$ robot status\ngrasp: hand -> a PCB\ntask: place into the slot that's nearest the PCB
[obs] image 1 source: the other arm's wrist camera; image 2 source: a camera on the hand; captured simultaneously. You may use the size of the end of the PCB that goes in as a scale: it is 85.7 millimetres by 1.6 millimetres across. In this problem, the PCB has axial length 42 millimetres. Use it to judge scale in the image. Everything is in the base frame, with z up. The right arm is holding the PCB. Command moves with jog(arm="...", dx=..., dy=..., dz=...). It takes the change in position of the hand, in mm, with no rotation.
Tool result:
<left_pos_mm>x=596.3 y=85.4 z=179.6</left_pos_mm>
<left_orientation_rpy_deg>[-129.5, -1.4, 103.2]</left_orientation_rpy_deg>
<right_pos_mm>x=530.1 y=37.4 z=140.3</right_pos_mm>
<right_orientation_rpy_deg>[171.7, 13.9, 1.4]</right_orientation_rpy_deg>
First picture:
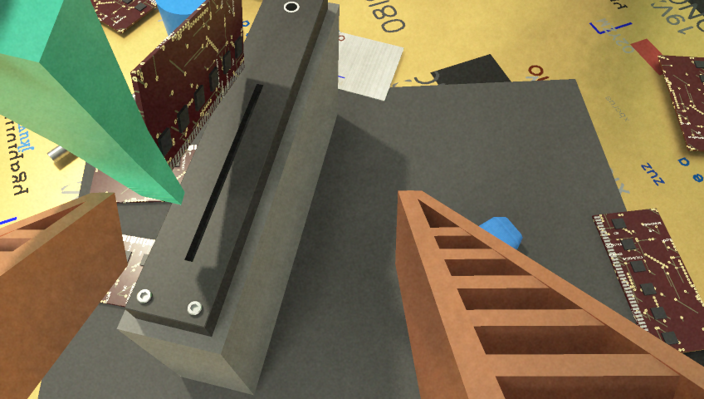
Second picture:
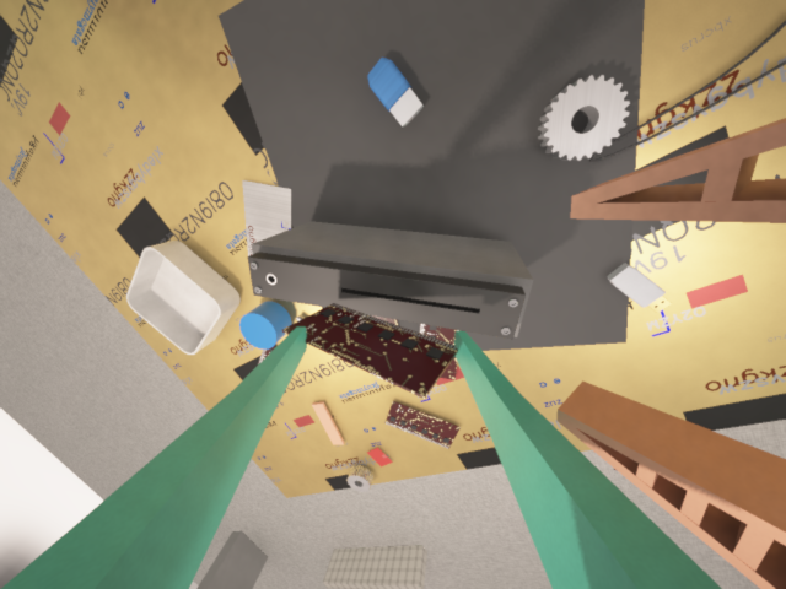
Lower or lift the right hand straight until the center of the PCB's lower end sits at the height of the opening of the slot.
jog(arm="right", dx=0.0, dy=0.0, dz=-18.0)
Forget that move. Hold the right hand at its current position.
jog(arm="right", dx=0.0, dy=0.0, dz=0.0)
